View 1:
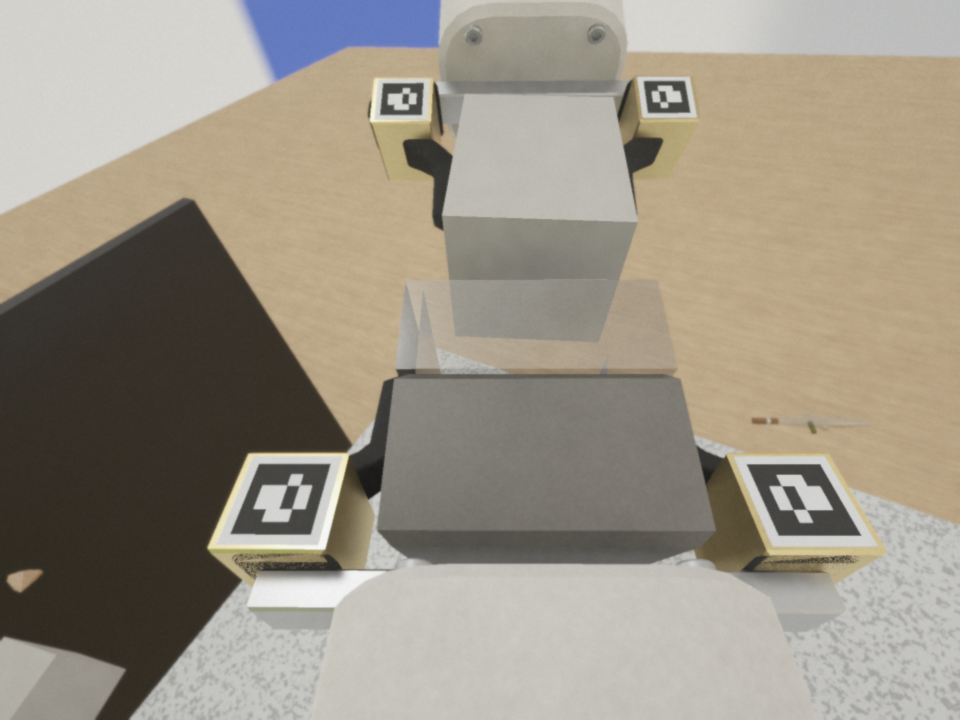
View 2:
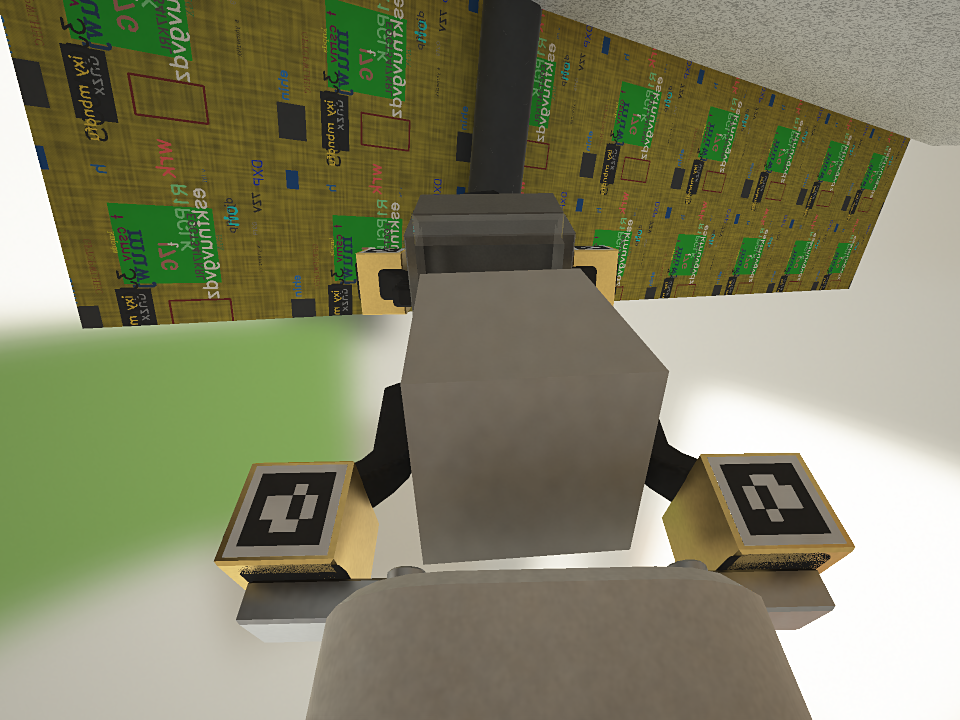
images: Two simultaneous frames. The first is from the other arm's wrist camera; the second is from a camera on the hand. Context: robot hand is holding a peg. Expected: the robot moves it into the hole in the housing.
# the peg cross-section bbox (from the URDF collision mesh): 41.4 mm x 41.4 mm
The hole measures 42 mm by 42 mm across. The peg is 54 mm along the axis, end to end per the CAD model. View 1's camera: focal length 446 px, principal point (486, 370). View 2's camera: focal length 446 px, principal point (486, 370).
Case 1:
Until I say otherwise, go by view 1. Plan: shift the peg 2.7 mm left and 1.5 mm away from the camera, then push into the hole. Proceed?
No. Swing the peg's rear end 2.7° left and 5.4° towards the camera, pivoting on its leading end. Then make that move, and guide it straight in.
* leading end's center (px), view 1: (531, 288)
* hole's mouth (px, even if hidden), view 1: (523, 345)
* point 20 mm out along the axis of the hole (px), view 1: (520, 279)
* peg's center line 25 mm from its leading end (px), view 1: (532, 224)
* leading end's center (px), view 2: (500, 343)
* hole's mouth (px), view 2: (490, 312)
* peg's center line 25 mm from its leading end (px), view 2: (511, 391)
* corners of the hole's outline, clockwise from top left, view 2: (414, 246), (564, 243), (553, 367), (427, 369)
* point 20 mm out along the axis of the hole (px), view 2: (492, 346)
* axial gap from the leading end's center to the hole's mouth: 15.7 mm
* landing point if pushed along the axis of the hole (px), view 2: (498, 316)
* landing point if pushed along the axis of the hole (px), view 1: (534, 341)
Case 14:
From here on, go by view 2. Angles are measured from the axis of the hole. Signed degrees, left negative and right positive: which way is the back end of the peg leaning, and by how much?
+3.6°
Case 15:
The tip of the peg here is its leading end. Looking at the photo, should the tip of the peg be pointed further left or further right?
It should be pointed further right.
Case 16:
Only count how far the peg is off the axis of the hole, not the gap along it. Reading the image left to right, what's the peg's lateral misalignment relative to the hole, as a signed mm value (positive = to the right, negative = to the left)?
+2.4 mm
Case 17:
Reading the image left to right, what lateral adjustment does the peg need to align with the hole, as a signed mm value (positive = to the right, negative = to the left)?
-2.4 mm
